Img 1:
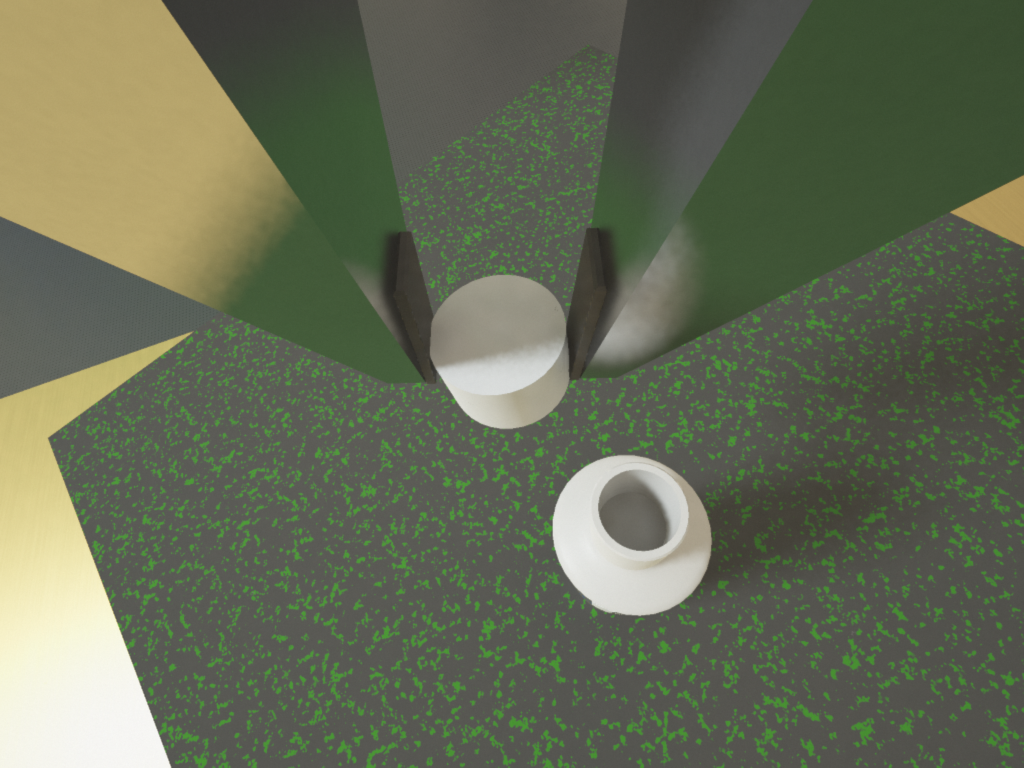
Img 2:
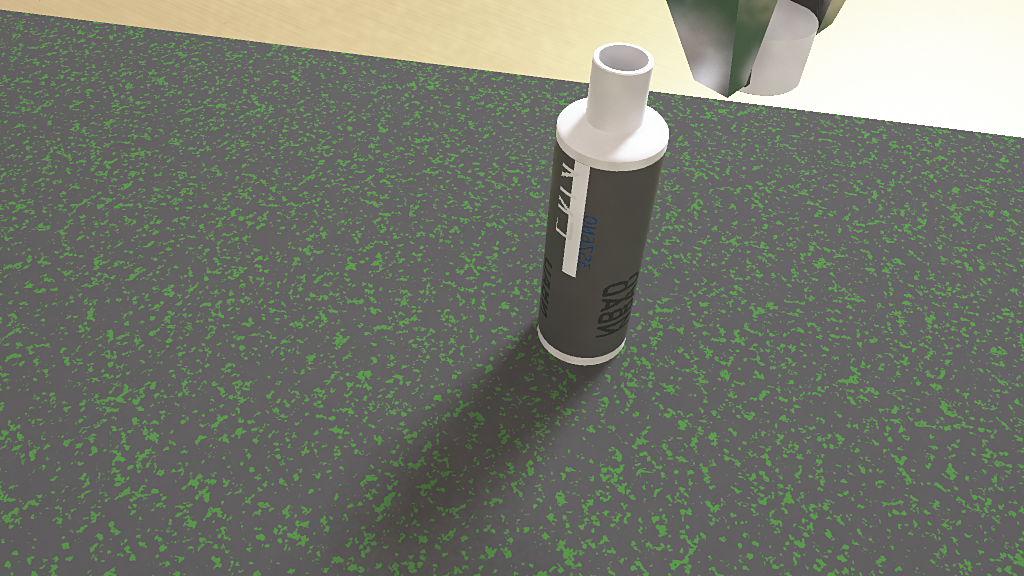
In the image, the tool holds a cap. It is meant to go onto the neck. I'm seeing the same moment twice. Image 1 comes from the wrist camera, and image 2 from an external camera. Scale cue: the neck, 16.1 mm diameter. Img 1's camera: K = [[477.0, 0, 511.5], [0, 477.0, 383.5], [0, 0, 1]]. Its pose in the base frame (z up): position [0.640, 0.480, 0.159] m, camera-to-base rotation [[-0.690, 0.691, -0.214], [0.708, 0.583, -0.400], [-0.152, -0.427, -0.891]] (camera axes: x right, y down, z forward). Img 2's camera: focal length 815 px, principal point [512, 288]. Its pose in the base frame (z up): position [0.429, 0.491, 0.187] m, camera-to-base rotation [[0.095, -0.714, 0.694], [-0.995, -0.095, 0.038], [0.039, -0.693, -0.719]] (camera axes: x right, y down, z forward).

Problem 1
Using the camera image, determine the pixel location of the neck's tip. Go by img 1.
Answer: [638, 508]
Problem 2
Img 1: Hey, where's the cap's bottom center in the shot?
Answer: [510, 372]
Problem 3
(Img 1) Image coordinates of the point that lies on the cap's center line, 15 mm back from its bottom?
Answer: [495, 331]
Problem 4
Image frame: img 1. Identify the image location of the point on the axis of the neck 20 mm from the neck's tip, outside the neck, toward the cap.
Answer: [652, 478]
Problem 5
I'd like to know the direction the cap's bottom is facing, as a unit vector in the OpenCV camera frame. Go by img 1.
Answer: [0.15, 0.43, 0.89]
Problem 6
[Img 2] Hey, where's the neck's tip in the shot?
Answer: [623, 57]
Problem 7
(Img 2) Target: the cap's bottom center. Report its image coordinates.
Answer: [754, 71]
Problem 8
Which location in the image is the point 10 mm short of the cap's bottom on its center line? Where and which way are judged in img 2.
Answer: [765, 36]
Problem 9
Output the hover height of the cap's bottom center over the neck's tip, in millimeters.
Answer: 1.3 mm
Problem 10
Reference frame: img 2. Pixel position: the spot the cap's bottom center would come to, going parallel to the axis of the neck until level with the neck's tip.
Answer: [753, 76]
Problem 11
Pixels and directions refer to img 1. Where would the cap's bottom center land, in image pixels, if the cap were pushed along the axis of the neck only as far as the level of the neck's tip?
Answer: [511, 375]
